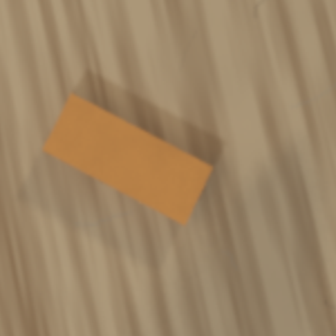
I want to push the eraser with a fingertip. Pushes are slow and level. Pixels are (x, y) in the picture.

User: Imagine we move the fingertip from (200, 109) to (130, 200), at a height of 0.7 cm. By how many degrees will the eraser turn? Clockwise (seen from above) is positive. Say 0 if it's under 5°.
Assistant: 52
